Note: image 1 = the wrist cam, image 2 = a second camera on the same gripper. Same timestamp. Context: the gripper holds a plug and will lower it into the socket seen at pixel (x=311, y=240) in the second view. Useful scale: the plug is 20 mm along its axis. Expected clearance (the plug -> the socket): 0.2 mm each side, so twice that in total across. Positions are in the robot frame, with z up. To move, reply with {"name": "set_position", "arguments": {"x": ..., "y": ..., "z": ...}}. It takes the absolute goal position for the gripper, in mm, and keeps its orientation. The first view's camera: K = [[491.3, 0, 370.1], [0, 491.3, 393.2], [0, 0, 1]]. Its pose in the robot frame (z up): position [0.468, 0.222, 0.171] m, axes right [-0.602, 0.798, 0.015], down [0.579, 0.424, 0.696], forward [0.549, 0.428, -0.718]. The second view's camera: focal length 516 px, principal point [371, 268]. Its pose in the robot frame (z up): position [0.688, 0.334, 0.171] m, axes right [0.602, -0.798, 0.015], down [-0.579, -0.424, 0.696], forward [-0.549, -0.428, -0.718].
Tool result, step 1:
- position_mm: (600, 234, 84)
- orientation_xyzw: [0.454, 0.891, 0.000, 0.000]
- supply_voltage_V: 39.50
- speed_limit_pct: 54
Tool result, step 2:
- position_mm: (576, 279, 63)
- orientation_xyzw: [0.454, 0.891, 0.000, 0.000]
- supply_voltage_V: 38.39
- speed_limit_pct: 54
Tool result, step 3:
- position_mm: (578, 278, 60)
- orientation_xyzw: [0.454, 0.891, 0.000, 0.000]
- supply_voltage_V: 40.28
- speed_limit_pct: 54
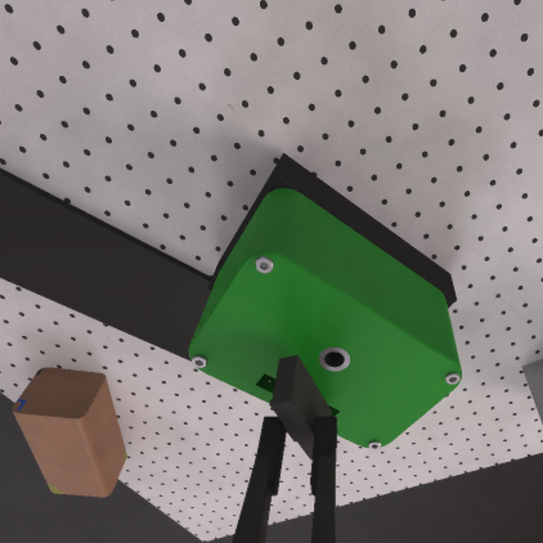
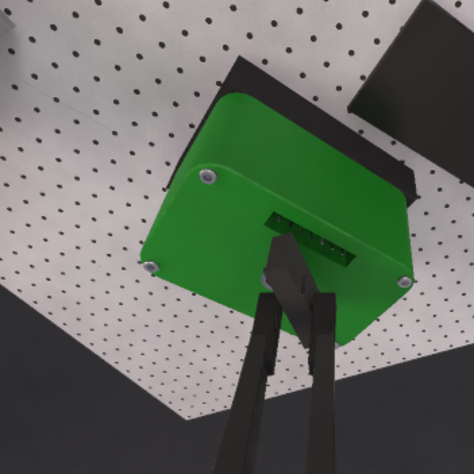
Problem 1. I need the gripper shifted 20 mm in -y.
{"name": "set_position", "arguments": {"x": 578, "y": 258, "z": 60}}
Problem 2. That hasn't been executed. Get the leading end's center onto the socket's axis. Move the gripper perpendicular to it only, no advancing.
{"name": "set_position", "arguments": {"x": 589, "y": 281, "z": 60}}
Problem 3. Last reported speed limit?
54%
